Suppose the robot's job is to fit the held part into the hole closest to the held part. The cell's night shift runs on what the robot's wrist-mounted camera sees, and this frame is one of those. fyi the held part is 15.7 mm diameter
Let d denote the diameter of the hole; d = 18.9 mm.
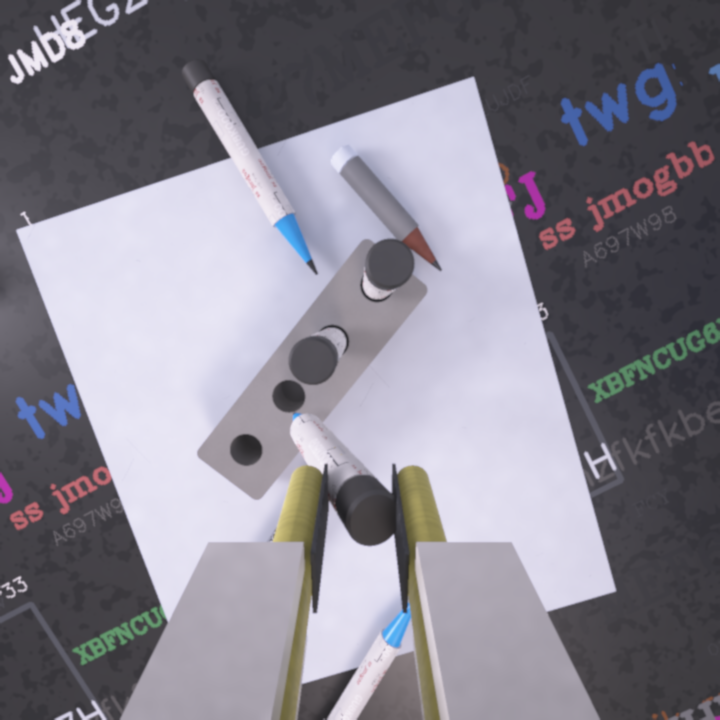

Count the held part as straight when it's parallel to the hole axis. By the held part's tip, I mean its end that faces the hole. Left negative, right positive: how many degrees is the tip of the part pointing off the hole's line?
-17°
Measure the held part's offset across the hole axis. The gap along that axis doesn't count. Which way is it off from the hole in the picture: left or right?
Right
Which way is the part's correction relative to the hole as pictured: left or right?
Left
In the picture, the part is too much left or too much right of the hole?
Too much right
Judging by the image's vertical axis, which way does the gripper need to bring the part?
Up
